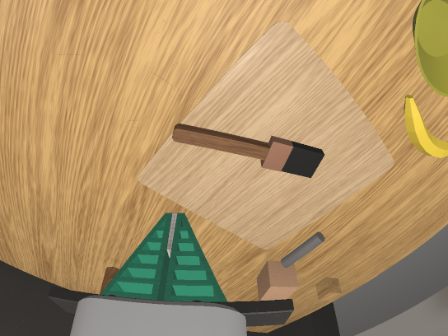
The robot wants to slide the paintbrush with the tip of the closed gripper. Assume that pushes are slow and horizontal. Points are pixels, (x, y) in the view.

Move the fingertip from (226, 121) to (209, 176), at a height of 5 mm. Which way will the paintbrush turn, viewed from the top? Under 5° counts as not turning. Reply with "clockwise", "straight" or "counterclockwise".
counterclockwise
